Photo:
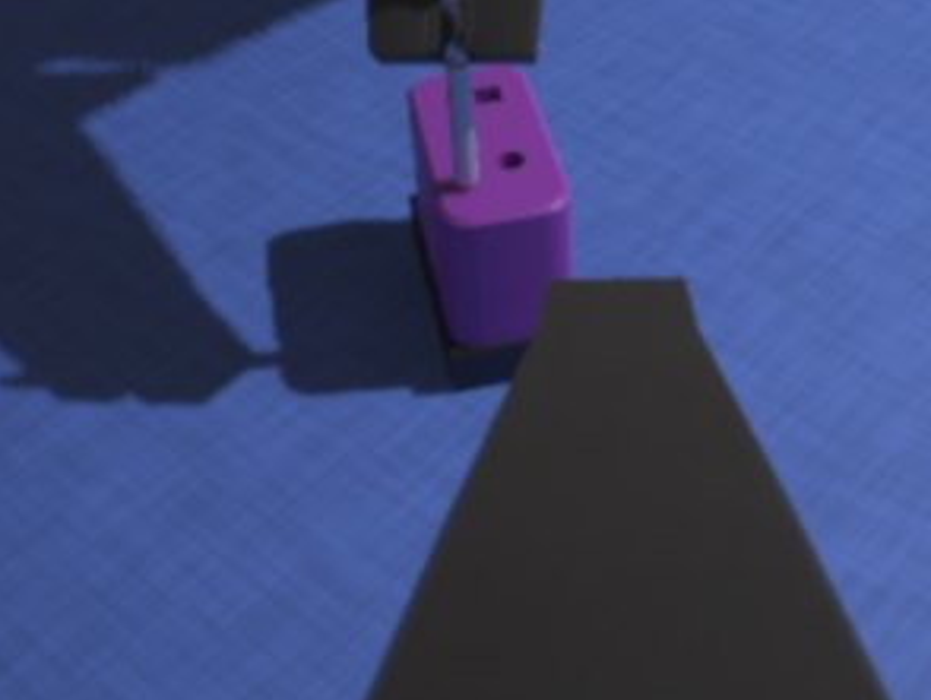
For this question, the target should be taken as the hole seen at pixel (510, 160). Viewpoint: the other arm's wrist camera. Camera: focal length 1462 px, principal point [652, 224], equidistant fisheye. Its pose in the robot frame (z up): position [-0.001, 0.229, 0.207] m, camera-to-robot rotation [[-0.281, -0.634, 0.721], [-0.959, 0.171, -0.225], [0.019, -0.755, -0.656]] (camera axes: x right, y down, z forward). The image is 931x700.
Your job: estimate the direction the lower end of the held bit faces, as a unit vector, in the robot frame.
[0.04, -0.01, -1.00]
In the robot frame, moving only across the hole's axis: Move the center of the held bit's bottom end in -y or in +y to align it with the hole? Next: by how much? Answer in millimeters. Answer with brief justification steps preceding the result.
Move right ≈ 8.2 mm, along [-0.16, -0.99, 0.00]
Move away from the camera ≈ 6.5 mm, along [0.99, -0.16, 0.00]
y: 8.2 × -0.99 + 6.5 × -0.16 = -9.2 mm
Answer: 9.2 mm -y
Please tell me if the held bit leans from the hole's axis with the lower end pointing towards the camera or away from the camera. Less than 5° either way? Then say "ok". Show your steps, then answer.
Lower end at [466, 179]
30 mm back along its center line: [455, 44]
If it were straight, that would be at [455, 40]
The difference has a component of 4.0 px towards the camera
At about 3.34 px/mm, that's 4.0 / 3.34 = 1.2 mm
Its upper end leans asin(1.2 / 30) = 2° that way, so its lower end points away from the camera
Answer: ok
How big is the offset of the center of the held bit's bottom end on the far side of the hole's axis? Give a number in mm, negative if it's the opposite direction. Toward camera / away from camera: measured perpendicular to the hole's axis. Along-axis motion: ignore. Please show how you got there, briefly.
Lower end at [466, 179], hole at [510, 160]
Gap along the axis ≈ 1.4 mm
Pushed straight in, it lands at [466, 185]
Its miss has a component of 22.5 px towards the camera
Scale that way ≈ 3.47 px/mm
Offset = 22.5 / 3.47 = 6.5 mm
Answer: -6.5
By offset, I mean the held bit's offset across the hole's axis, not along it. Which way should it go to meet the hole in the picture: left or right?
Right
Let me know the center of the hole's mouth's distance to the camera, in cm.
26.8 cm
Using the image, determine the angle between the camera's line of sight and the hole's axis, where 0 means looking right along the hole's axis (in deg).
52
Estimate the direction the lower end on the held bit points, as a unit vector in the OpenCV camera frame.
[-0.02, 0.73, 0.69]
